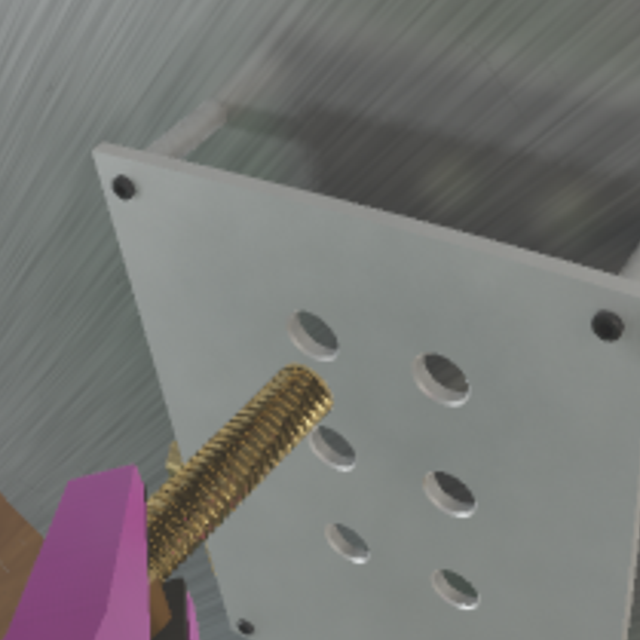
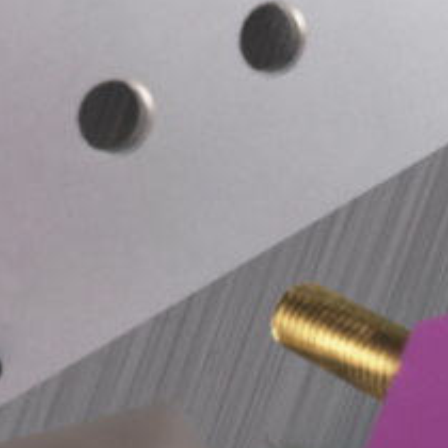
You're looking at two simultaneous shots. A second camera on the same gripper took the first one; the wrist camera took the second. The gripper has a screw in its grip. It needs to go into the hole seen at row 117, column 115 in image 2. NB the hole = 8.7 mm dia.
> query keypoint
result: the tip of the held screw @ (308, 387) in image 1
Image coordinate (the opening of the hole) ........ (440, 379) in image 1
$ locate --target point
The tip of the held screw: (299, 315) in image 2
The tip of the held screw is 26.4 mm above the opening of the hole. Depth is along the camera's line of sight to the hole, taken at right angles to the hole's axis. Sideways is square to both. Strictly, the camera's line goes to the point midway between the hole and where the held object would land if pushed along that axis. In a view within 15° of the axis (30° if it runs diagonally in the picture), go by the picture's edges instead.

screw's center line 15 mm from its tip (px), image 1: (231, 465)
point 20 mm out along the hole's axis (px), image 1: (366, 471)
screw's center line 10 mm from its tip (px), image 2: (353, 343)
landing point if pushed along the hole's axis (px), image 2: (186, 251)
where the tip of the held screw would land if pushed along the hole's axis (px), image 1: (417, 265)
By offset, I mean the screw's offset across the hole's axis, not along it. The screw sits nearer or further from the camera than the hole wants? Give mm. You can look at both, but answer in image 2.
Further, 17 mm.
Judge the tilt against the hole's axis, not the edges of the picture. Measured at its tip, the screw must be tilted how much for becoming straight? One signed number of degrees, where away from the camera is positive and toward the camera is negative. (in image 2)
+2°
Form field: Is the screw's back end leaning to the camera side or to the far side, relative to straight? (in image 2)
The back end leans 2° to the far side.
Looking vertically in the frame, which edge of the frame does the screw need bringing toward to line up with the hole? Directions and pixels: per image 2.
The top edge
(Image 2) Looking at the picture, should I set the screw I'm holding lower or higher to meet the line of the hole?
higher
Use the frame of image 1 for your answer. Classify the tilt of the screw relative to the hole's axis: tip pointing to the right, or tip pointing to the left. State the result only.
right
